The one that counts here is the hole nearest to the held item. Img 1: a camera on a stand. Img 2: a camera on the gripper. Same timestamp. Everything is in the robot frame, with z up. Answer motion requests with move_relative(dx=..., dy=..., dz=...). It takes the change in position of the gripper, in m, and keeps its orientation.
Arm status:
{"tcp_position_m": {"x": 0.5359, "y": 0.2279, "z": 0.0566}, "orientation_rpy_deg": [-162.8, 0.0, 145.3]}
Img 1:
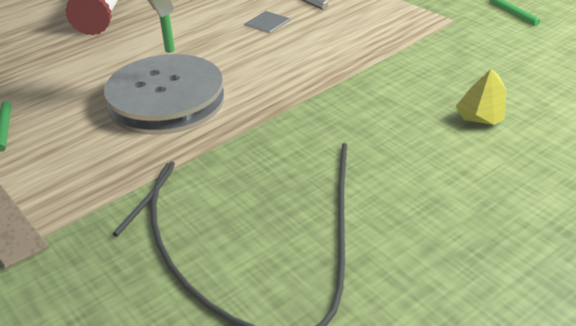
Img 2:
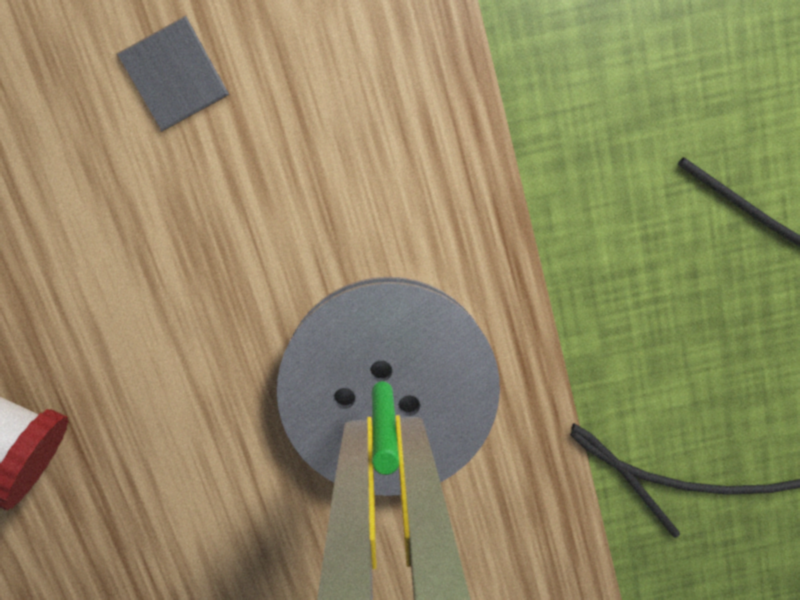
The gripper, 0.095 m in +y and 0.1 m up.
move_relative(dx=0.0000, dy=0.0950, dz=0.1000)
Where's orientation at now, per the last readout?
[-162.8, 0.0, 145.3]
